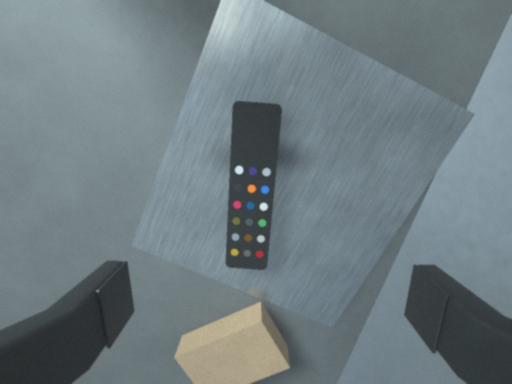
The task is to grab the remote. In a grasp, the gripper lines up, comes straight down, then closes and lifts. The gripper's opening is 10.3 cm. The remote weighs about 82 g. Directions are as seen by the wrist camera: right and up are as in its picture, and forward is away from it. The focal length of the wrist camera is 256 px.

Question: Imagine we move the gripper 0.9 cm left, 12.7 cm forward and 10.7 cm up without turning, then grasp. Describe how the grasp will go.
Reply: It's held firmly, and lifts cleanly.
